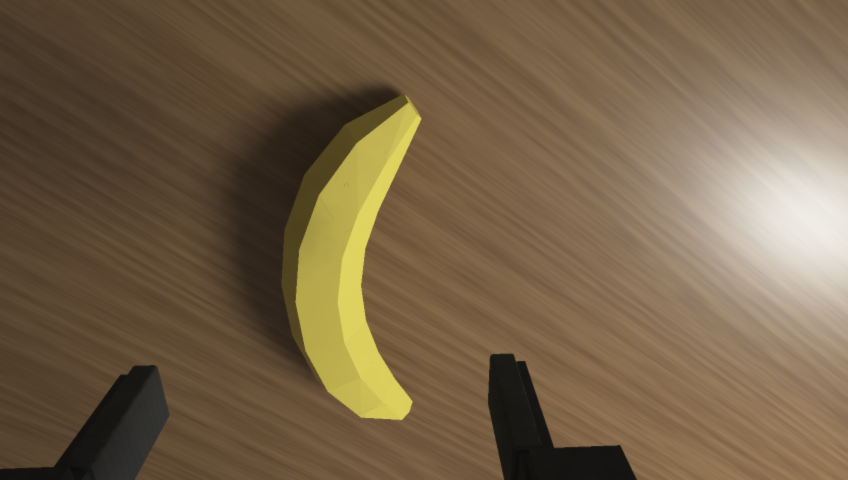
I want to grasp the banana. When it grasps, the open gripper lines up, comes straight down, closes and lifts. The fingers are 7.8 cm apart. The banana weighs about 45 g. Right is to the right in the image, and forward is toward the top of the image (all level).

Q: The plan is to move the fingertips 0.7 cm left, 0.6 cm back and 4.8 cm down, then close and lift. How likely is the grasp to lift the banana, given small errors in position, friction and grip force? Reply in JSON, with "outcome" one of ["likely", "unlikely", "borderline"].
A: {"outcome": "borderline"}

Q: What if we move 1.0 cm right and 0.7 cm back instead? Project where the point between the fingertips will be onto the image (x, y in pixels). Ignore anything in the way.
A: (369, 408)

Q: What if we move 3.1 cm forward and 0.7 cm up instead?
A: (314, 287)

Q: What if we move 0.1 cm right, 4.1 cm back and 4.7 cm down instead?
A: (353, 392)

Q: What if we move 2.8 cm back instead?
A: (335, 472)

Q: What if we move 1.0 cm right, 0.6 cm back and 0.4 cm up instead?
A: (369, 416)

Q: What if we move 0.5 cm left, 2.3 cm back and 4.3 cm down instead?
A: (332, 357)
